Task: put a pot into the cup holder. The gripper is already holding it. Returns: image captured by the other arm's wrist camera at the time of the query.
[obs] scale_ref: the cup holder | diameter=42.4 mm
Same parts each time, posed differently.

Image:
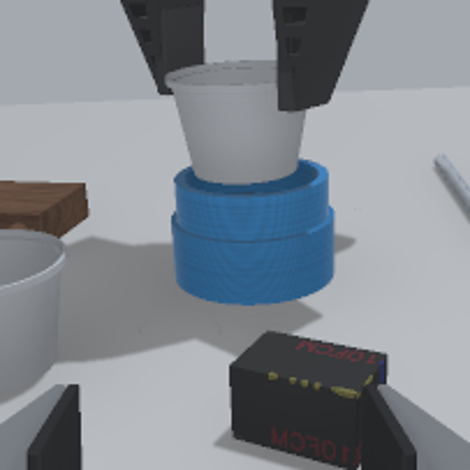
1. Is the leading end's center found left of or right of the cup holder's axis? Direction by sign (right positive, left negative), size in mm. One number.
-1.7
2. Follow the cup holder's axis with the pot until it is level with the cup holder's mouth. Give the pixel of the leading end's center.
(245, 172)
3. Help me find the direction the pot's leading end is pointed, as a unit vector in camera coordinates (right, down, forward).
[0.06, 0.91, 0.41]

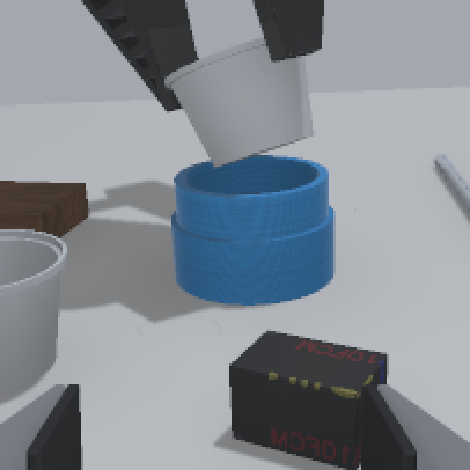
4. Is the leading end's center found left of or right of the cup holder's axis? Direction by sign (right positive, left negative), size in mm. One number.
4.3
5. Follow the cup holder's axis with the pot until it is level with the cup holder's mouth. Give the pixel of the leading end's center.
(264, 170)
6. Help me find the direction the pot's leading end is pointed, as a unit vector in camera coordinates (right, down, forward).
[0.31, 0.94, 0.13]

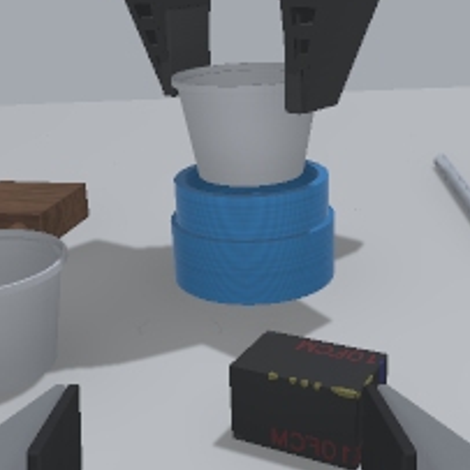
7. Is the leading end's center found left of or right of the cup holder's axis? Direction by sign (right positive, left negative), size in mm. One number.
0.1
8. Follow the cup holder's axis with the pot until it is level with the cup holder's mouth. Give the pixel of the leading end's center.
(251, 174)
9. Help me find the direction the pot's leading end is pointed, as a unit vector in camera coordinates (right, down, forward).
[0.05, 0.92, 0.40]
